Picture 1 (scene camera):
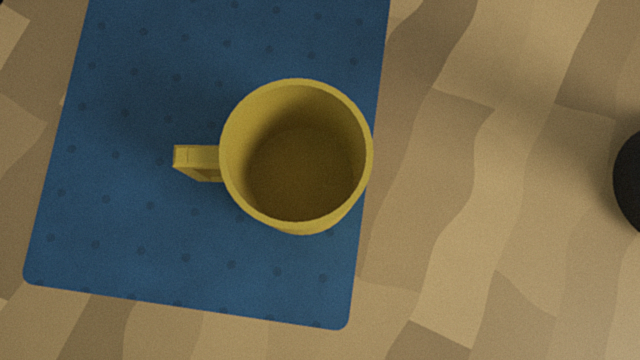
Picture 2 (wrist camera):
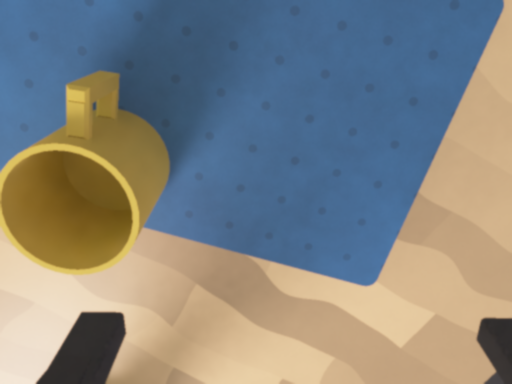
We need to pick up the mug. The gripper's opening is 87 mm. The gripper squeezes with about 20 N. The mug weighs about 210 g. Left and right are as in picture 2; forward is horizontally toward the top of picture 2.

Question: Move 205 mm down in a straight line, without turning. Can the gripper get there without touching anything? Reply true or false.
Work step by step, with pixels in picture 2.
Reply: Path of the gripper's tip: [300, 325] to [278, 125]
Height above the table: 218 mm to 13 mm
Nothing is in the way.
Answer: true
